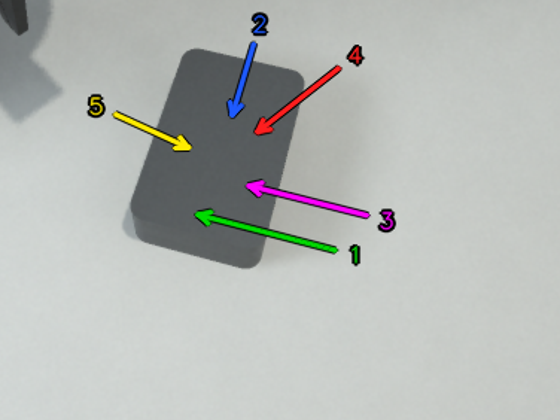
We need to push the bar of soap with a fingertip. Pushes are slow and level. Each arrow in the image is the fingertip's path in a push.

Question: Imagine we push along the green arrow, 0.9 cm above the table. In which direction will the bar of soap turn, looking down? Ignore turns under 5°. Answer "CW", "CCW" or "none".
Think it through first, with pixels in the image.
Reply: The push goes from [334, 250] to [198, 214].
In the image, it goes mostly left.
The center of mass is at [220, 155].
The push's line passes below the center of mass.
Pushing left, below the center of mass, turns it clockwise.
Answer: CW
